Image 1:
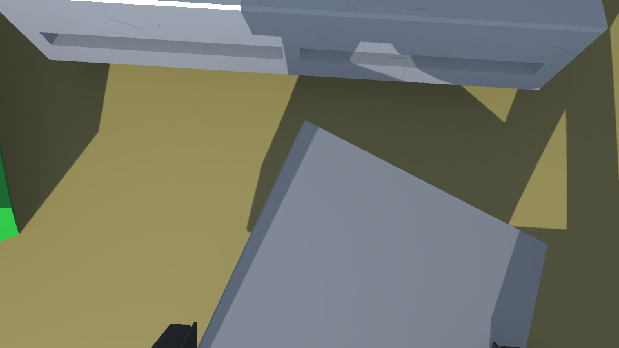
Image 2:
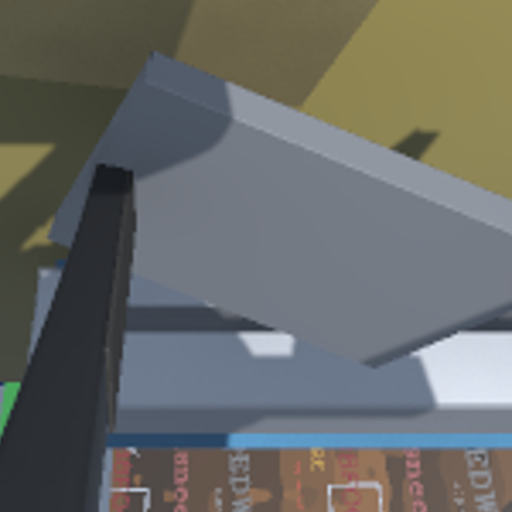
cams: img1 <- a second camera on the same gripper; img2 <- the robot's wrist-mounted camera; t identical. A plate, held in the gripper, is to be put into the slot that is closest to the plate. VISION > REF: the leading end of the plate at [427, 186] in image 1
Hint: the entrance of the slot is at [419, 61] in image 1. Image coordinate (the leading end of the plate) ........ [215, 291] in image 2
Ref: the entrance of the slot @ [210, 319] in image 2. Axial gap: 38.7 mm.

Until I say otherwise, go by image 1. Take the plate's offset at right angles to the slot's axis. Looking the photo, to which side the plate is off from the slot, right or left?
Right
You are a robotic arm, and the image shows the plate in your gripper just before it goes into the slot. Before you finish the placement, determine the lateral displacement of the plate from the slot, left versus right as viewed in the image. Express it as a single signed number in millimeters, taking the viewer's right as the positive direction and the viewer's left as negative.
+0.7 mm
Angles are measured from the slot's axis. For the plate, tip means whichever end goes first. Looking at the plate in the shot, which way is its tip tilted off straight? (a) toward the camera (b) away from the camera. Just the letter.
b
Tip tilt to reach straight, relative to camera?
6.1° toward the camera.
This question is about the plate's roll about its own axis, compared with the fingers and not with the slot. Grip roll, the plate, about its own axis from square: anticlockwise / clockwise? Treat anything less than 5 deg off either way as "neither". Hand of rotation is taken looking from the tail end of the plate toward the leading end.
clockwise
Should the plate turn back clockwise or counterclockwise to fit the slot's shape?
counterclockwise
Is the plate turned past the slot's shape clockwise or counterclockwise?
clockwise
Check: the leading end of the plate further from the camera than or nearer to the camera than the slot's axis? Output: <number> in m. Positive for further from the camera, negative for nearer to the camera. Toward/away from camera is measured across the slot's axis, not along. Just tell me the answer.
-0.0040
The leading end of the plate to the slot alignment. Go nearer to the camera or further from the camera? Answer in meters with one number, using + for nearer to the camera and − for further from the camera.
-0.0040
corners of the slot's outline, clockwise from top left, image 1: [299, 48], [545, 63], [533, 75], [299, 60]
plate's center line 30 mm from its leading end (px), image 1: [387, 306]
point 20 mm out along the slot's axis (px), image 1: [421, 124]
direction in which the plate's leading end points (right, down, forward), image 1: [0.39, -0.87, 0.30]
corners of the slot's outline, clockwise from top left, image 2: [63, 305], [358, 305], [361, 333], [60, 333]
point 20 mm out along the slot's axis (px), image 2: [211, 295]
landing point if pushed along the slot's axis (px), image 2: [213, 339]
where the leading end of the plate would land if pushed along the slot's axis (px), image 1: [421, 53]
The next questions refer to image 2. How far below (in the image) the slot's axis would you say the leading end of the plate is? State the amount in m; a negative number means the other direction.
0.0040
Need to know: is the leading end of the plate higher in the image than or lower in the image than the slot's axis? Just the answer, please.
lower
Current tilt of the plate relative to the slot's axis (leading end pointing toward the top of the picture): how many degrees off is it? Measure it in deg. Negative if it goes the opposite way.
-0.1
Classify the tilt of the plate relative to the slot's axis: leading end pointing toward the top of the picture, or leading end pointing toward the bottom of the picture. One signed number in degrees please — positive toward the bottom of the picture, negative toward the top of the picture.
0.1
